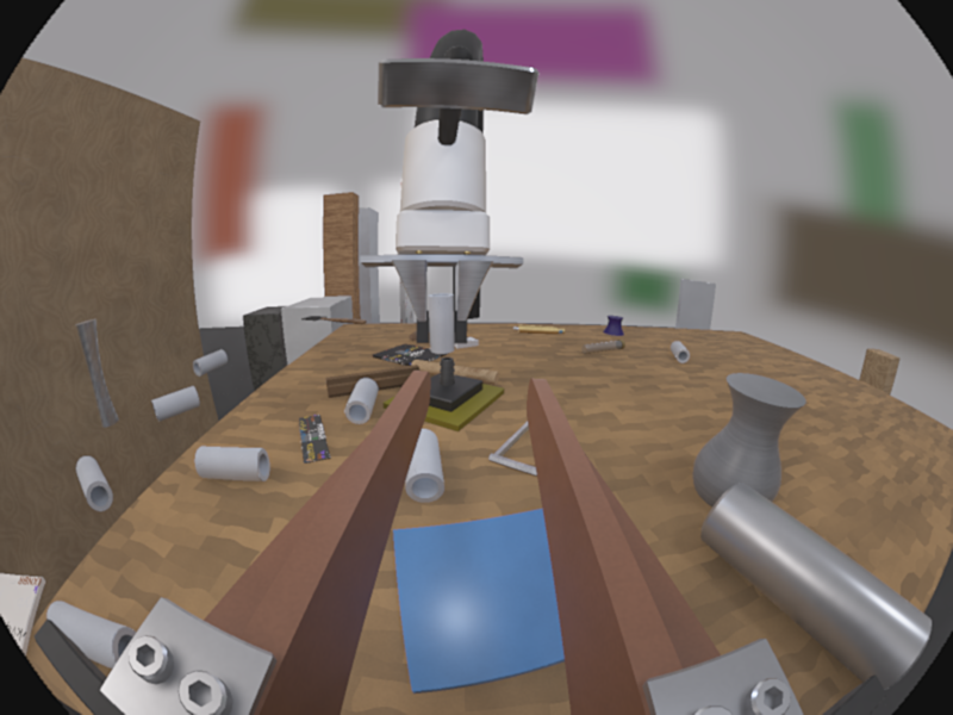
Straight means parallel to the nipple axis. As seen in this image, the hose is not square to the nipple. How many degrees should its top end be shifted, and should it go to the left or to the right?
2 degrees, to the right
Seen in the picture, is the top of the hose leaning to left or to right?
left
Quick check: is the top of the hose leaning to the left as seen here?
Yes.
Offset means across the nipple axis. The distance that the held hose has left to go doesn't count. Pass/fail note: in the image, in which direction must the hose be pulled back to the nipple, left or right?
Right
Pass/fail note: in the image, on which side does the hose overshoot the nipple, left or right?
Left
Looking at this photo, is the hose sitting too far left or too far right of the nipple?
It's sitting too far left.
